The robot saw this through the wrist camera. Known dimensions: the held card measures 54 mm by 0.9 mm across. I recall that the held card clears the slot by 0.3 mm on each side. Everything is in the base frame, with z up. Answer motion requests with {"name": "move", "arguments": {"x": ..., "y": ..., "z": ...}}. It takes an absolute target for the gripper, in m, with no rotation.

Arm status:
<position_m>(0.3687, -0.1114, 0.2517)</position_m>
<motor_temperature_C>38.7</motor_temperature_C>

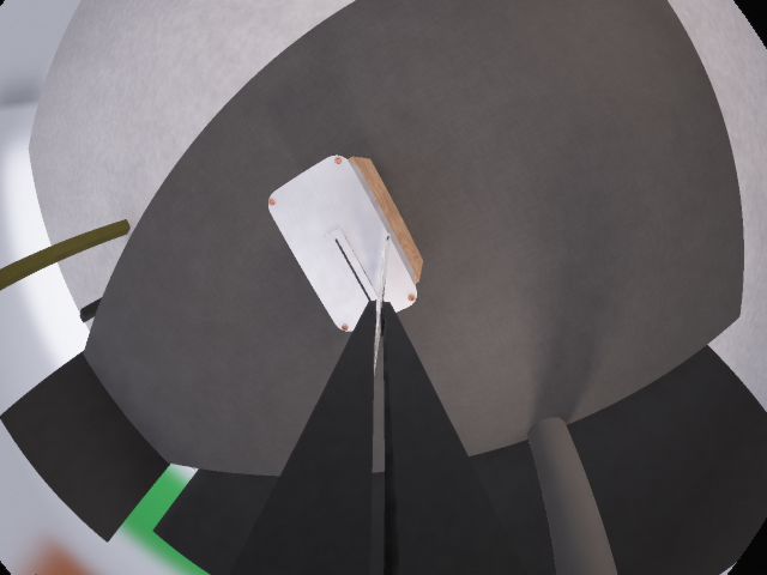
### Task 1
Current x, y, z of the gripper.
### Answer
(0.3687, -0.1114, 0.2517)
